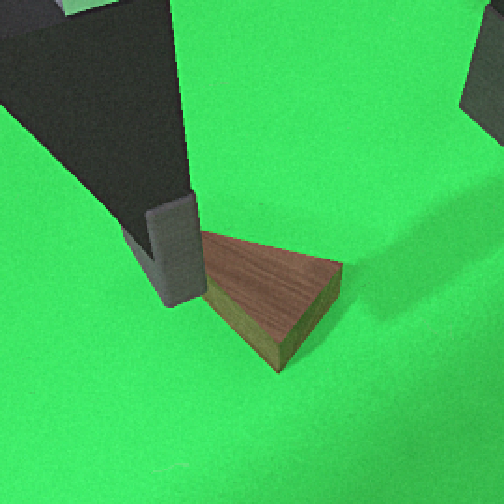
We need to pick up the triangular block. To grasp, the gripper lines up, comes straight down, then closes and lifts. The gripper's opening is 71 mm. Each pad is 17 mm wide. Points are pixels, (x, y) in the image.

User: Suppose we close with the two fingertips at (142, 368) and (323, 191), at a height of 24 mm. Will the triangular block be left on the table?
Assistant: Yes.
